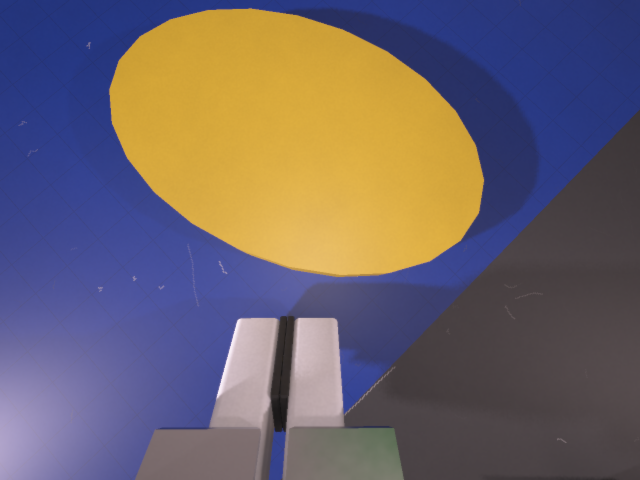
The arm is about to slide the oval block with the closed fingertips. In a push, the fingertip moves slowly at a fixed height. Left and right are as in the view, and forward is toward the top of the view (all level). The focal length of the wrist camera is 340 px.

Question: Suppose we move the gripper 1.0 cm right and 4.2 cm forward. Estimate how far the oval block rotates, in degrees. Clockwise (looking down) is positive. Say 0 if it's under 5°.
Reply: -13
